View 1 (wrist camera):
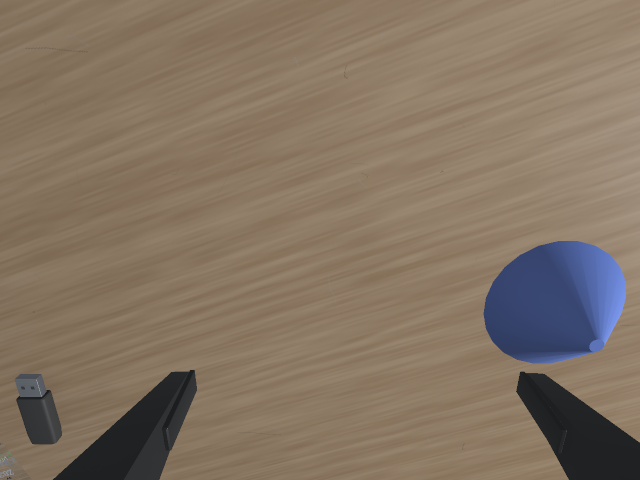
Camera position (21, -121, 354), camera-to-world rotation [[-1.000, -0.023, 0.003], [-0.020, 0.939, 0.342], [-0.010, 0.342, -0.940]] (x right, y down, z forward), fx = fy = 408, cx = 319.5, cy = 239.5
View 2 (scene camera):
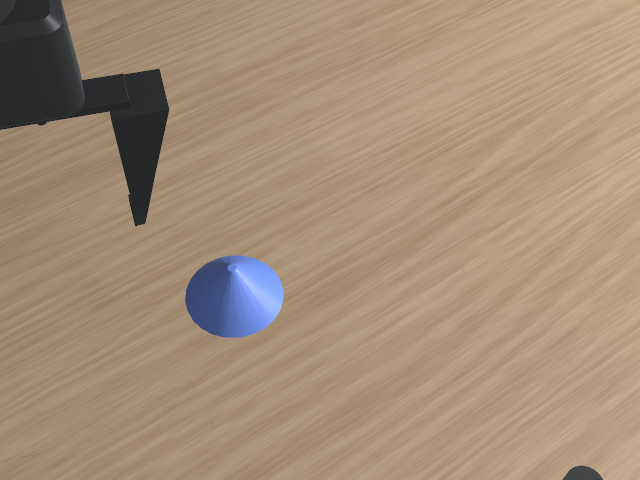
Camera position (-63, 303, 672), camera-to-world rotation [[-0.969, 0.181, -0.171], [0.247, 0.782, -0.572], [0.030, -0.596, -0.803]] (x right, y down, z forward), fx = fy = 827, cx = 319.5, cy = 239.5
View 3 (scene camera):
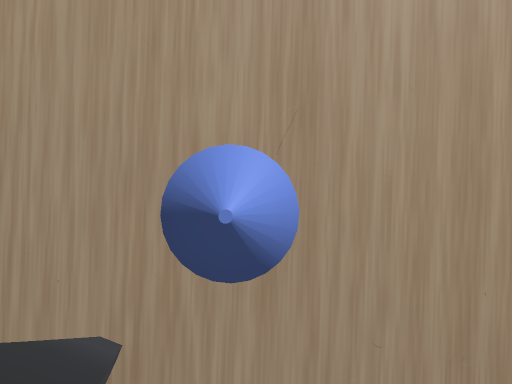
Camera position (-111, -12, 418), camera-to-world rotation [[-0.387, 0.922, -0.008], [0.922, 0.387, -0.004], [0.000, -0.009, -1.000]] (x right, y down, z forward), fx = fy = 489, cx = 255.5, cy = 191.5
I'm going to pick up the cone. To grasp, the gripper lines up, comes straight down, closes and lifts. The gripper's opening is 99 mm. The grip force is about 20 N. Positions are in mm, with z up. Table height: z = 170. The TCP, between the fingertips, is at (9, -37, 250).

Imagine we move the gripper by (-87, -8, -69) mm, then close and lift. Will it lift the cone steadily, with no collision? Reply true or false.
false

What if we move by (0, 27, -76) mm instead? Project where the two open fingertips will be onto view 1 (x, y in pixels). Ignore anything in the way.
(245, 324) and (440, 324)
